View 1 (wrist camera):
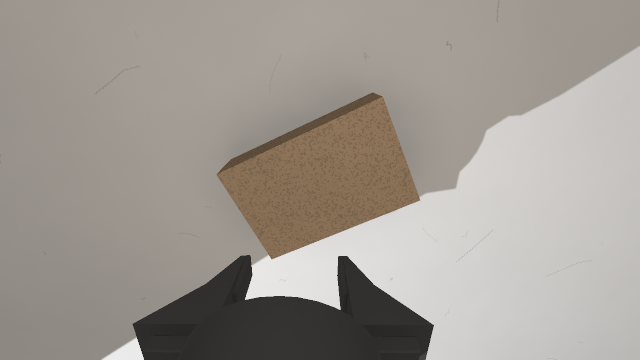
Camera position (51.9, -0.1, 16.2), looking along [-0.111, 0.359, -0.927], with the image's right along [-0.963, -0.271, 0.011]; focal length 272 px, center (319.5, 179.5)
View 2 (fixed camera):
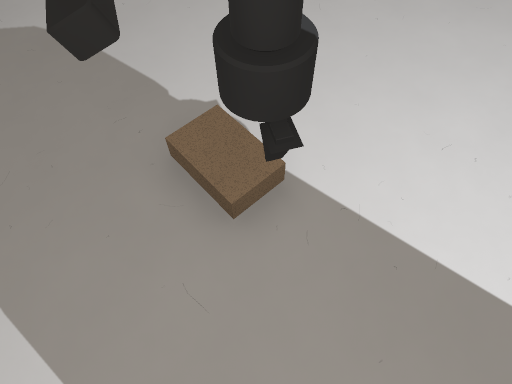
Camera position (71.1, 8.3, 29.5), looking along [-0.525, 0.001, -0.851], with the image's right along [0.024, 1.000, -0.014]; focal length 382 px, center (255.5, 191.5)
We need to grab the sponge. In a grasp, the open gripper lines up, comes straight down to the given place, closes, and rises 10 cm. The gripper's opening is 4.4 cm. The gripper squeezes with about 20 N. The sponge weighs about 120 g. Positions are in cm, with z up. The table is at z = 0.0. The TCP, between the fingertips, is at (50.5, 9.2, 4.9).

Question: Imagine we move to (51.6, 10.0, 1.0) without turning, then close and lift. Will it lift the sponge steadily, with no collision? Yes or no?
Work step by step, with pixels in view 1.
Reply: Open fingertips: (246, 232) and (313, 233)
Their height above the table: 1.0 cm
Way in: a finger hits the sponge at (316, 241).
Answer: No

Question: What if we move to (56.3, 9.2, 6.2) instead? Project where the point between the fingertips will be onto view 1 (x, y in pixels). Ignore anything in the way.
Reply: (166, 256)

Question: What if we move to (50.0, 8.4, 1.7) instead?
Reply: (309, 222)

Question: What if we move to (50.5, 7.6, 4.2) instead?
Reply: (303, 232)
